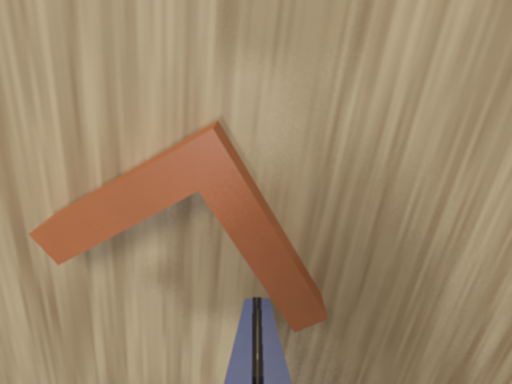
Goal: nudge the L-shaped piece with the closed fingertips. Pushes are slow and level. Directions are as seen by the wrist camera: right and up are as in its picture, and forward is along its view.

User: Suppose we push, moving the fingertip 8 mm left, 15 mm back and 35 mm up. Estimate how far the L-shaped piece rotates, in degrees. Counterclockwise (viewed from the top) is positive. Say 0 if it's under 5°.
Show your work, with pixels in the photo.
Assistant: The push goes from [256, 305] to [235, 223].
In the photo, it goes mostly up.
The center of mass is at [203, 222].
The push's line passes right of the center of mass.
Pushing up, right of the center of mass, turns it counterclockwise.
Answer: 15
